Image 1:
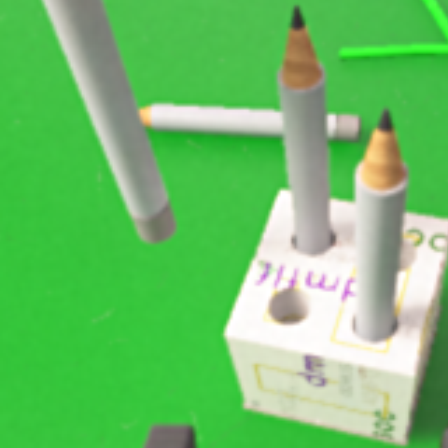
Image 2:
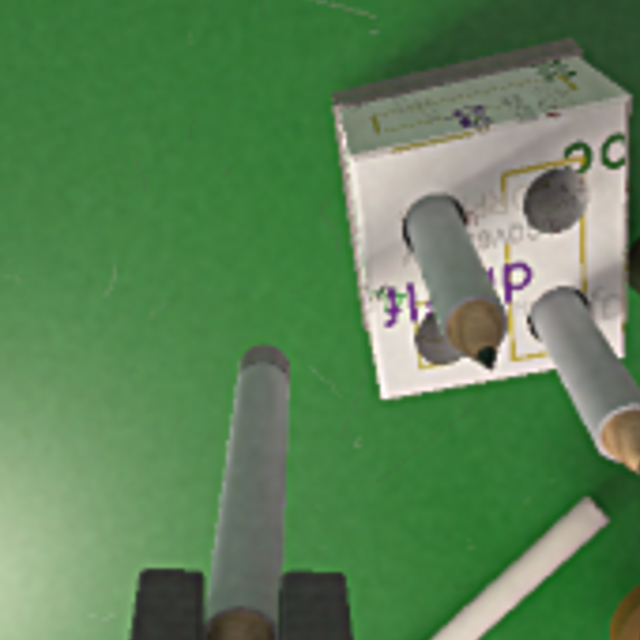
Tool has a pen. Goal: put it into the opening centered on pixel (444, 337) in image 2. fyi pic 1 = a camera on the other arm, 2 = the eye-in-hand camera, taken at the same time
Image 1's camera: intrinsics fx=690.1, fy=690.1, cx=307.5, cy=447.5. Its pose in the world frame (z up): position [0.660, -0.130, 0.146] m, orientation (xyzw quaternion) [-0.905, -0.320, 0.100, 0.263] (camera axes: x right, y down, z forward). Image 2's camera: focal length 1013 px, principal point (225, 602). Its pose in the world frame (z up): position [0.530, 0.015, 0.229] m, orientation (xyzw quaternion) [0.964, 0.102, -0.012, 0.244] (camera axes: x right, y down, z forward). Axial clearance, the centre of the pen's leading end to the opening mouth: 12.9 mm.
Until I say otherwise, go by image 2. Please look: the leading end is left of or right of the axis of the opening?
left

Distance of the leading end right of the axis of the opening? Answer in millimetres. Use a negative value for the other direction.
-38

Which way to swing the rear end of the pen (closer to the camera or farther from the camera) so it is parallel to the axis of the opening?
farther

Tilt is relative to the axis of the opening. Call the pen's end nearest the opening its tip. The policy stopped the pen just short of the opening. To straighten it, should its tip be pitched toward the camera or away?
Its tip should be pitched toward the camera.

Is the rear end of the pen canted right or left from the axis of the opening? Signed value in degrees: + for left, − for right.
1
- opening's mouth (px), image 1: (289, 306)
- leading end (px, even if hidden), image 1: (158, 230)
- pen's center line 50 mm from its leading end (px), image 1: (94, 55)
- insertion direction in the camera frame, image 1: [0.06, 0.40, 0.91]
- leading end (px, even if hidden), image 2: (264, 367)
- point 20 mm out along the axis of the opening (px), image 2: (457, 377)
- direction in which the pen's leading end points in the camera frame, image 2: [0.06, -0.58, 0.81]
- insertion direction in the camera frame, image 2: [0.04, -0.60, 0.80]
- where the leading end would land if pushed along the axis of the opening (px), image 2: (265, 342)
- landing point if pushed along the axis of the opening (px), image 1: (170, 261)
